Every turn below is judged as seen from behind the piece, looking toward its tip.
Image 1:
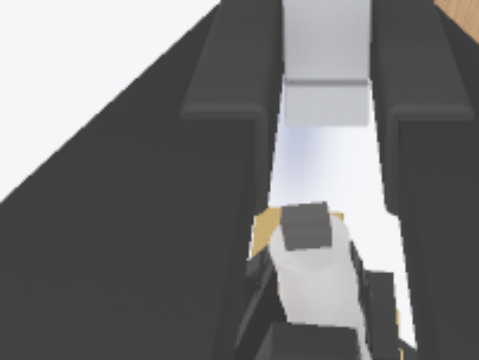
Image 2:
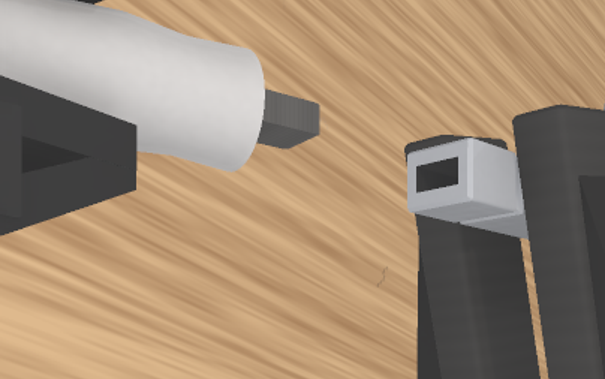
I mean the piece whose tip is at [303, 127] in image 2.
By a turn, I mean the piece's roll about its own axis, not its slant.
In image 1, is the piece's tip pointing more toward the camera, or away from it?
toward

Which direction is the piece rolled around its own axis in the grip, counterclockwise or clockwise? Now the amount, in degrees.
0.0 degrees
